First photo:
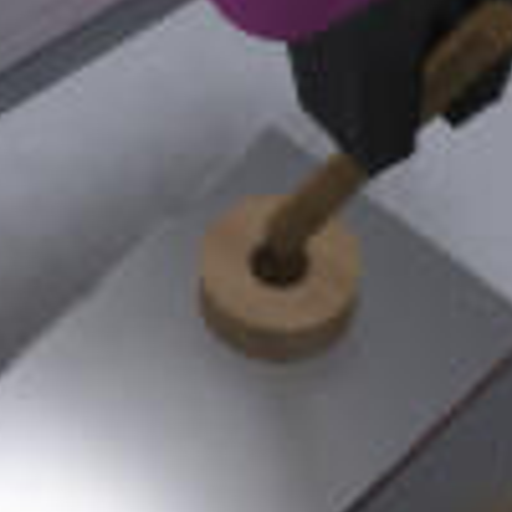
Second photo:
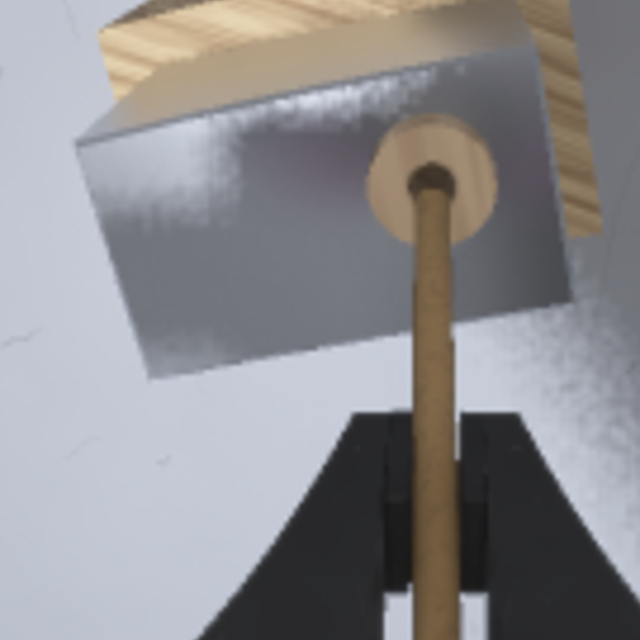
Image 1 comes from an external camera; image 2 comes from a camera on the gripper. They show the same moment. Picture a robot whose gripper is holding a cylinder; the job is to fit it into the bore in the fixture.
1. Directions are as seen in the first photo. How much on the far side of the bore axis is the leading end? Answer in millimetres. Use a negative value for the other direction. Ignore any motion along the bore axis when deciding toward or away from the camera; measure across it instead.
-0.1
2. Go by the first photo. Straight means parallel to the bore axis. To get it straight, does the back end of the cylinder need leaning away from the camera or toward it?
Away from the camera
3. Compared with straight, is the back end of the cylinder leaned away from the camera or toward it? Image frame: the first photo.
Toward the camera
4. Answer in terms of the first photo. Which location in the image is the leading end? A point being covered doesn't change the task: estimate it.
[284, 232]
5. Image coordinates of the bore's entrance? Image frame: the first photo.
[280, 261]
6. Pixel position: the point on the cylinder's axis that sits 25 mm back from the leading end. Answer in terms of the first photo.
[360, 157]
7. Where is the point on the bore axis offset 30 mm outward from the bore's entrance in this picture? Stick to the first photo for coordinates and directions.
[296, 84]
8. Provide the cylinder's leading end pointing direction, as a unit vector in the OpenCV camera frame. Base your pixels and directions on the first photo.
[-0.18, 0.32, 0.93]
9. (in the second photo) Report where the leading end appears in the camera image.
[431, 202]
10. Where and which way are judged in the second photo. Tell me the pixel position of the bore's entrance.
[432, 187]
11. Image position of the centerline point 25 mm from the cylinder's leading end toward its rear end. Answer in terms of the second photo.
[433, 358]
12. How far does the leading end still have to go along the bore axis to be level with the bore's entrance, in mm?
5.3 mm
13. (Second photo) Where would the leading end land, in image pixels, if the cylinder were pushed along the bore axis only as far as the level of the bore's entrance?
[432, 189]
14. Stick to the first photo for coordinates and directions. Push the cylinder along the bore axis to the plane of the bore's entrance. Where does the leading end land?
[281, 262]
